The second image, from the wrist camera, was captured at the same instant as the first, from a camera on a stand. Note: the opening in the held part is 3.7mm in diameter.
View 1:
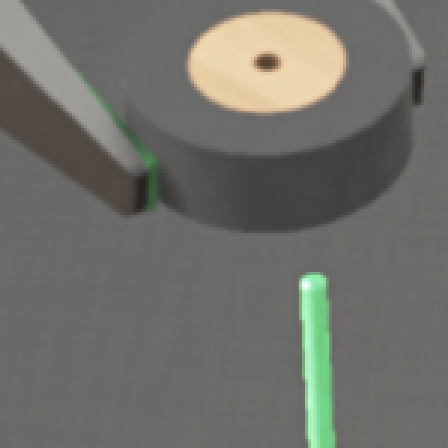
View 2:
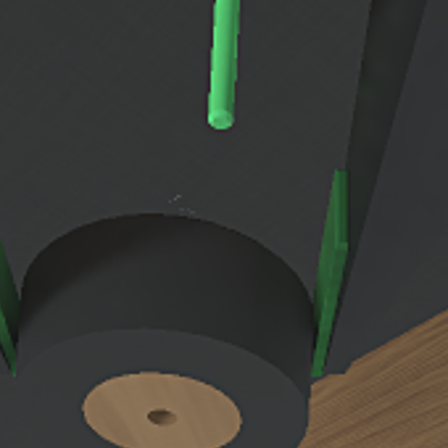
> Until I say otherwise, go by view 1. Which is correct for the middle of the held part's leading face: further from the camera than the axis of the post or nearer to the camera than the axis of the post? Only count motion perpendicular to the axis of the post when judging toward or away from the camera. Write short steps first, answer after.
View 1: leading end at [271, 144], post at [313, 279]
View 2: leading end at [168, 313], post at [220, 123]
Let g be the gap along the axis, d the offset away from view 1's camera, and s the offset to the right in view 1
s ≈ -4.4 mm
In view 1 it looks 17.2 mm out along the axis: 0.75 g + 0.67 d = 17.2
In view 2 it looks 19.1 mm out along the axis: 0.76 g - 0.57 d + 0.31 s = 19.1
Solving: g = 25.1 mm, d = -2.4 mm
So: nearer
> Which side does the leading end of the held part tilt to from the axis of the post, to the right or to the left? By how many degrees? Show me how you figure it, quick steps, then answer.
Leading end at [271, 144]
10 mm back along its center line: [268, 82]
If it were straight, that would be at [268, 82]
The difference has a component of 0.0 px to the left
At about 8.12 px/mm, that's 0.0 / 8.12 = 0.0 mm
Its rear end leans asin(0.0 / 10) = 0° that way
So: 0°
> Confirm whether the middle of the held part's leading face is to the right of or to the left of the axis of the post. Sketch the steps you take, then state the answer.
Leading end at [271, 144], post at [313, 279]
Gap along the axis ≈ 25.1 mm
Pushed straight on, it lands at [280, 293]
Its miss has a component of 34.3 px to the left
Scale that way ≈ 7.79 px/mm
Offset = 34.3 / 7.79 = 4.4 mm
So: left
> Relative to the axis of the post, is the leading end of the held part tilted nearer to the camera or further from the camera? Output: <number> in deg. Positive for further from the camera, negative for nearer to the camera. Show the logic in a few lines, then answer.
Leading end at [271, 144]
10 mm back along its center line: [268, 82]
If it were straight, that would be at [268, 82]
The difference has a component of 0.0 px nearer to the camera
At about 5.12 px/mm, that's 0.0 / 5.12 = 0.0 mm
Its rear end leans asin(0.0 / 10) = 0° that way
So: 0
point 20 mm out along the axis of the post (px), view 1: [308, 161]
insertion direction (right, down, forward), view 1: [-0.02, 0.76, 0.64]
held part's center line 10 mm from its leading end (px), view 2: [163, 392]
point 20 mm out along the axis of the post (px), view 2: [211, 277]
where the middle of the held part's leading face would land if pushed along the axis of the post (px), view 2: [180, 119]
